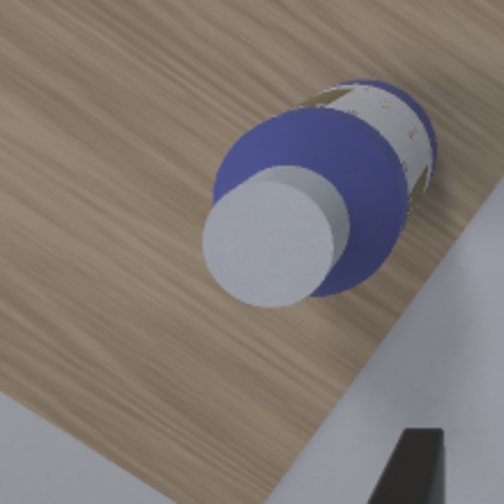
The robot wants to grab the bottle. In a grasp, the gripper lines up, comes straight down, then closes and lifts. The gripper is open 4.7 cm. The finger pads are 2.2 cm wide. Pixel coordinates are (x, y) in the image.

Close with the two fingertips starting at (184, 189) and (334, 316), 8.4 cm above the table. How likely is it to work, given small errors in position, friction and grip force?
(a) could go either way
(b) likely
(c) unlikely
a
